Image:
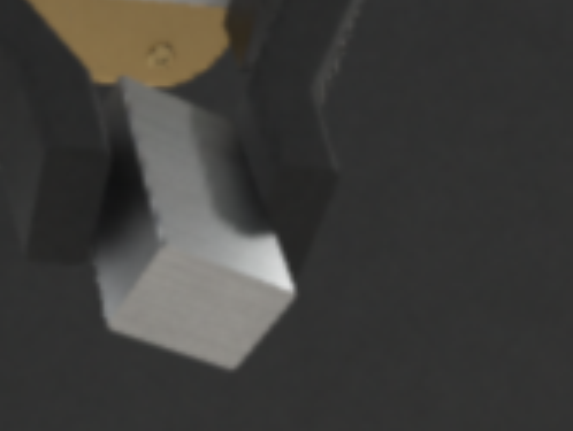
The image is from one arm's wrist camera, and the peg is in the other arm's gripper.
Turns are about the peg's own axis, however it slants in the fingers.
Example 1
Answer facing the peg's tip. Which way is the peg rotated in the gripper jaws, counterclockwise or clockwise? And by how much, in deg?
18 deg clockwise
